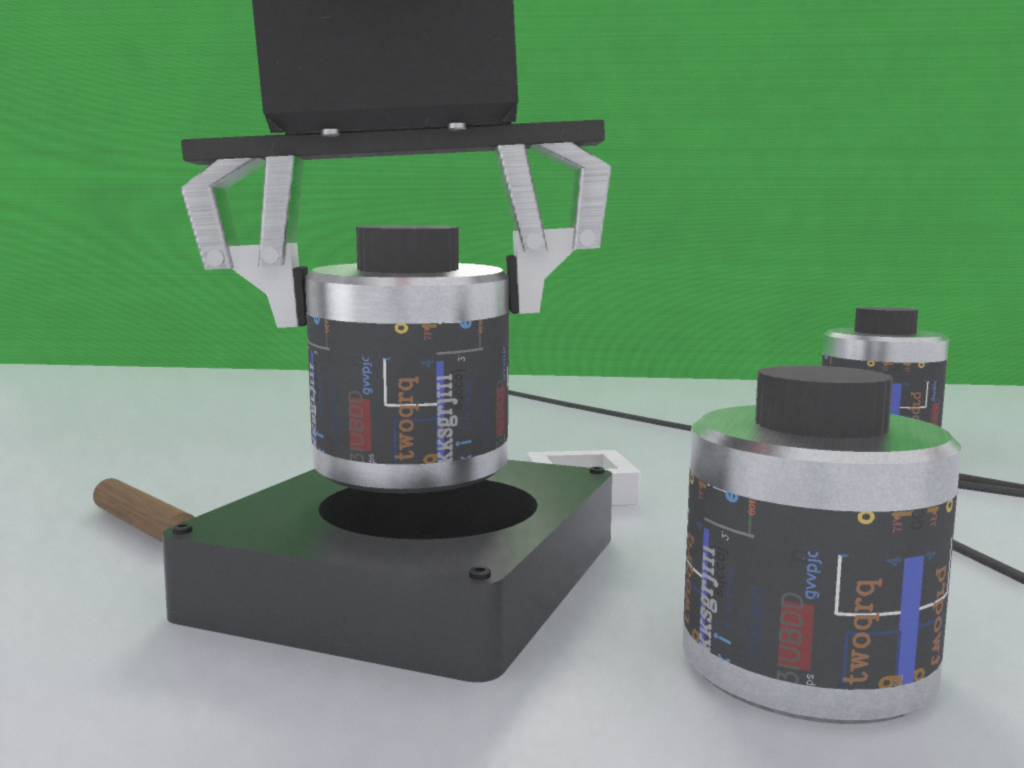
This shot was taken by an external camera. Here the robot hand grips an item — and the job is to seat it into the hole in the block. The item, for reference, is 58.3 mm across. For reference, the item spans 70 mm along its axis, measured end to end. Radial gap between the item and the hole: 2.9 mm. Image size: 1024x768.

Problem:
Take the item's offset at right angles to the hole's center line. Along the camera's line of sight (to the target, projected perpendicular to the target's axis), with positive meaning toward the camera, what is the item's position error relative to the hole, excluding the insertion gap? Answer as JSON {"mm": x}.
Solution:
{"mm": -8}

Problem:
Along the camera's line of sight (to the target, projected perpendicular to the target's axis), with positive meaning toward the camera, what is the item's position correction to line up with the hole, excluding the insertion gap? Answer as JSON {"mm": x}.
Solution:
{"mm": 8}

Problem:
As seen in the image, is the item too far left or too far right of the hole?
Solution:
Too far left

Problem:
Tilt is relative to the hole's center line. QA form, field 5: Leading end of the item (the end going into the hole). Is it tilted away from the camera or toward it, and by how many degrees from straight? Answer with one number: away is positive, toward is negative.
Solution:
3°
